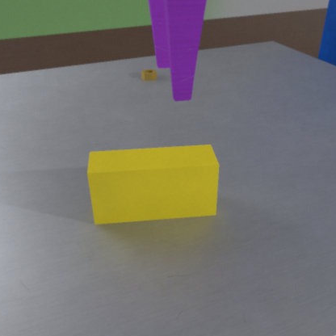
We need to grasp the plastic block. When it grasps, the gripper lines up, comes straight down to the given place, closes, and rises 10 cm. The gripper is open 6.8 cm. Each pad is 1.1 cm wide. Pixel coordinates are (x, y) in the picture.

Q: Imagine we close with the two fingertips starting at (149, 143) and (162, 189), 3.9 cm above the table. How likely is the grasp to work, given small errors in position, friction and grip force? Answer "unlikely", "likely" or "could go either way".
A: likely
